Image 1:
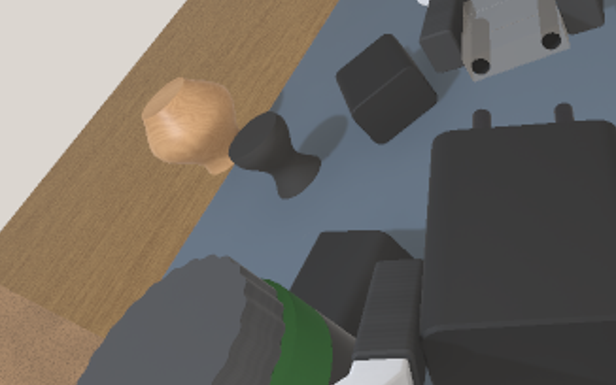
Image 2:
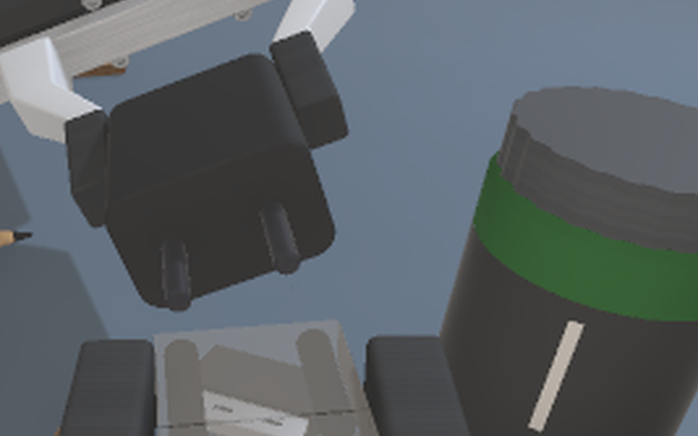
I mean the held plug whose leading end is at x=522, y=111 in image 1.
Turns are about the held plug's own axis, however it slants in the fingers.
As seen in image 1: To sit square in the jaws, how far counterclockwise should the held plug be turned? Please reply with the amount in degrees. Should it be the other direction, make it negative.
0
